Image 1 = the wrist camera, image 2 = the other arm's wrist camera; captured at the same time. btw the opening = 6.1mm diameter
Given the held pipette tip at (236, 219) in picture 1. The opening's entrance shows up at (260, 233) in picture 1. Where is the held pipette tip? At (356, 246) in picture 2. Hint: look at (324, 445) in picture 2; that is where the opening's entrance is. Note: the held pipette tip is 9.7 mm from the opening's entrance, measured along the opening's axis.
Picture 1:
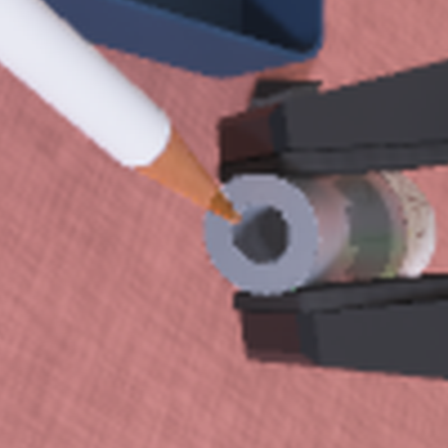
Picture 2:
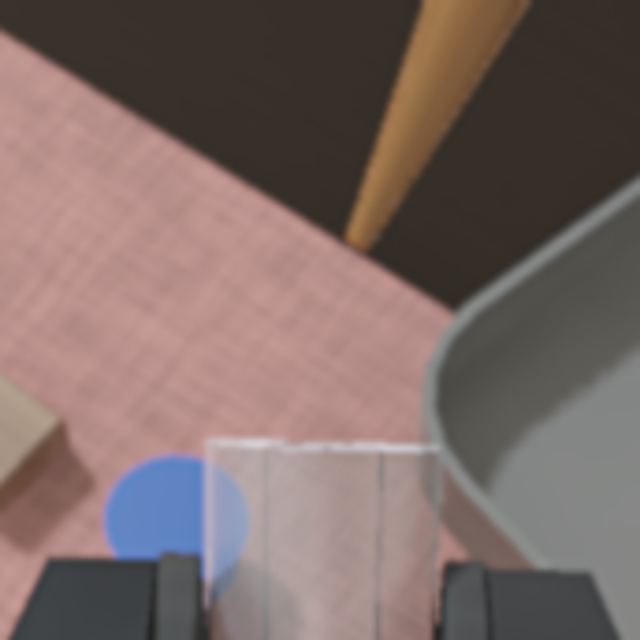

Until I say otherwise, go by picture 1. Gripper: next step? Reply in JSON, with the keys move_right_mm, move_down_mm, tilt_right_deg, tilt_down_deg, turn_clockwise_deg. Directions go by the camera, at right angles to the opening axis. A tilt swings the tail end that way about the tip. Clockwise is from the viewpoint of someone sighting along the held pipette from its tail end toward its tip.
{"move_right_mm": 0.5, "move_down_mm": 1.4, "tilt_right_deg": 16, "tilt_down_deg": 23, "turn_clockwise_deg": 0}
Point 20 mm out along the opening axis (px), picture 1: (219, 235)
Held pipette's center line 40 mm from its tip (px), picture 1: (6, 18)
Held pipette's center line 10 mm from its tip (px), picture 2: (442, 66)
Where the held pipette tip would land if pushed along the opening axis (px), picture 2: (352, 446)
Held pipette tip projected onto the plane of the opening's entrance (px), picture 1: (255, 219)
